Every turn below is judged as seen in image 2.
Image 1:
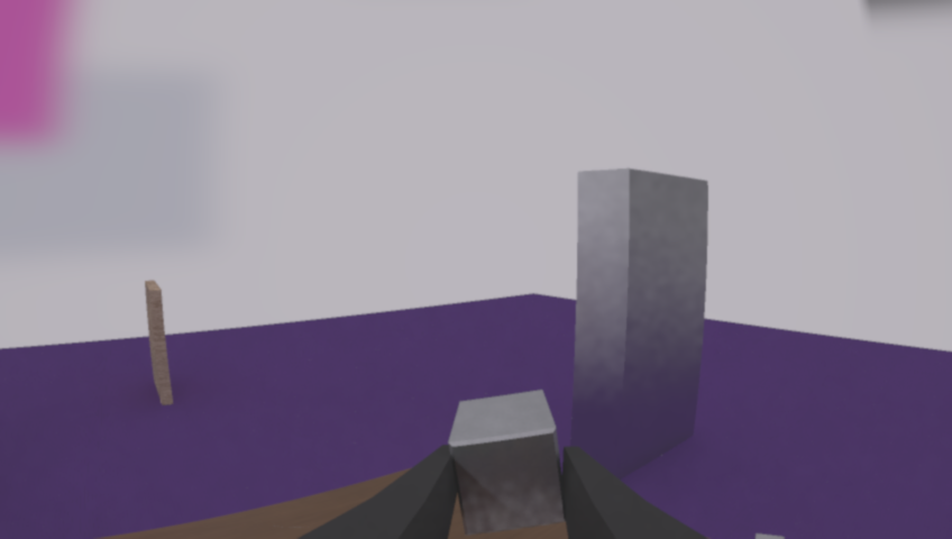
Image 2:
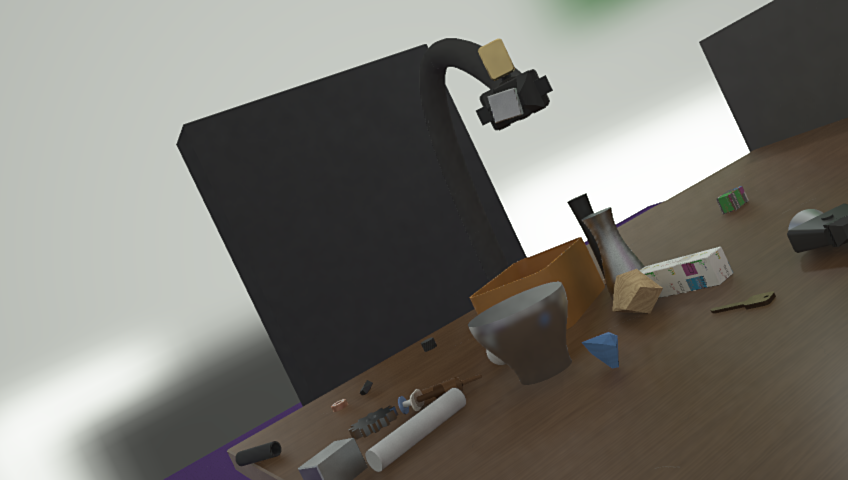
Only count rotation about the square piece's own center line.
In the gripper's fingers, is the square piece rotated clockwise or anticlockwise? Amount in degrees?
Clockwise, 9 deg
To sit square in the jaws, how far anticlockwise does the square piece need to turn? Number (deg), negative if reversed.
9
